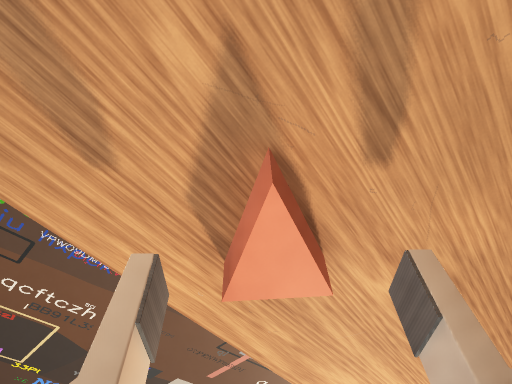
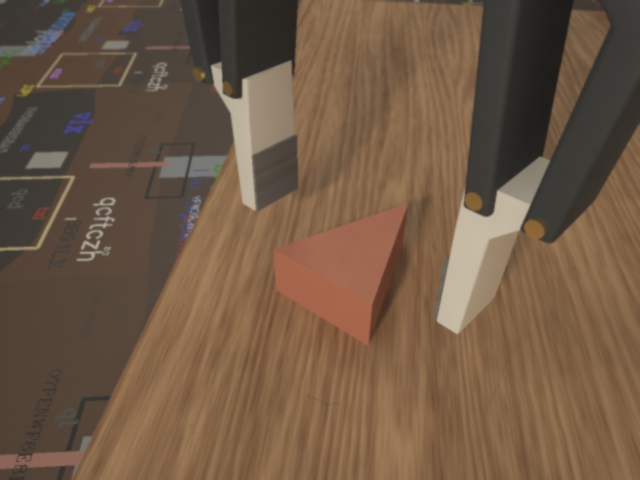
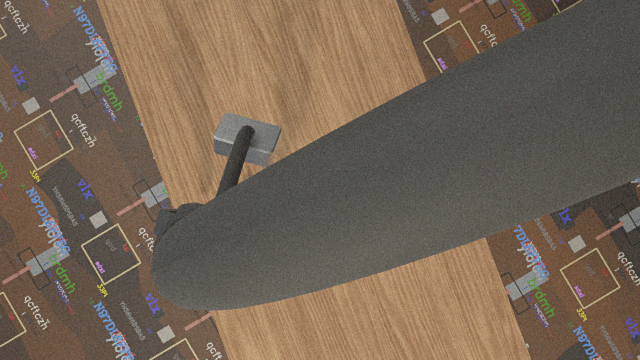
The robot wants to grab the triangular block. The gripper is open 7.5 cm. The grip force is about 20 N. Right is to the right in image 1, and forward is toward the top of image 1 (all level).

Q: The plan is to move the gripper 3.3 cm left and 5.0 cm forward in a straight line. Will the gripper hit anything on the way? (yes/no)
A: no
